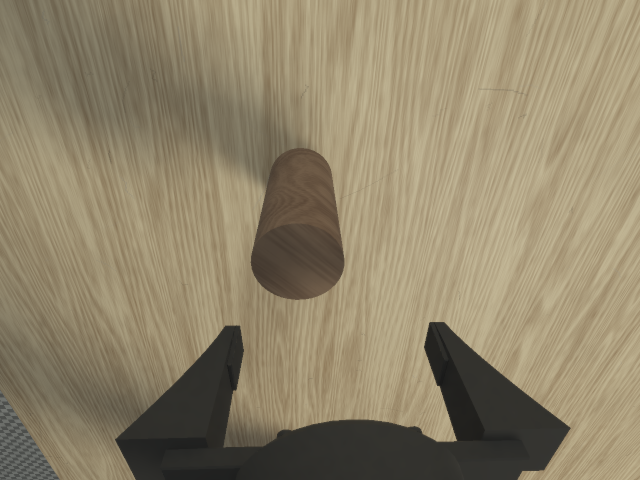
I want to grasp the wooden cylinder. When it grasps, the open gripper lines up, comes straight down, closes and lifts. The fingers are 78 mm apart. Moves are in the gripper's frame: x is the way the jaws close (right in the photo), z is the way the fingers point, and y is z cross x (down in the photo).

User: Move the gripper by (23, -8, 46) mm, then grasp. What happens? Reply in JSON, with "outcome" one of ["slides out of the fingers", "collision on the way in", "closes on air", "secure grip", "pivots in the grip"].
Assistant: {"outcome": "collision on the way in"}

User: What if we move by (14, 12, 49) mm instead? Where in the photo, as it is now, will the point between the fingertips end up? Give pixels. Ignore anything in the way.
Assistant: (354, 285)

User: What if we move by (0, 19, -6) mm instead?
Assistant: (334, 376)

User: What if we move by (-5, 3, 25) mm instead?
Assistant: (321, 301)

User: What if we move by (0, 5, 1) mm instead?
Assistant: (334, 341)

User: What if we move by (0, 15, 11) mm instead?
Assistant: (332, 340)

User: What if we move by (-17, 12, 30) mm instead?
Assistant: (297, 309)

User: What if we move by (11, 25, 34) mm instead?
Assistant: (350, 321)

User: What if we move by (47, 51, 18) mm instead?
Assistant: (416, 376)
